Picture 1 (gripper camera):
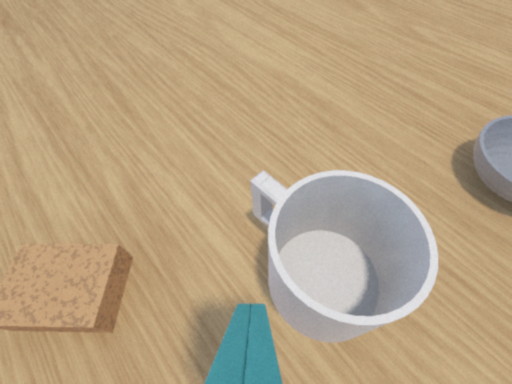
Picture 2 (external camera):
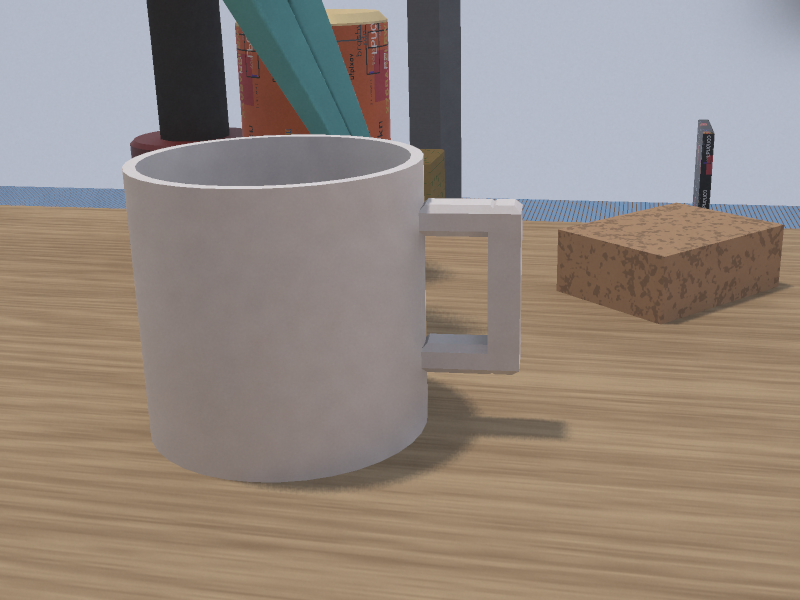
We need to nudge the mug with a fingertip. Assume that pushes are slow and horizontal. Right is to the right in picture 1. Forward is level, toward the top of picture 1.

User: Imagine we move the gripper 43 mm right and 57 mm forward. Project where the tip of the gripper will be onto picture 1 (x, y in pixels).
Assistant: (324, 207)

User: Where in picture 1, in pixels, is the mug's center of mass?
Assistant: (325, 259)

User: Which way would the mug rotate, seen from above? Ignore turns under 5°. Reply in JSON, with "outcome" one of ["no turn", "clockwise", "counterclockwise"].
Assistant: {"outcome": "clockwise"}
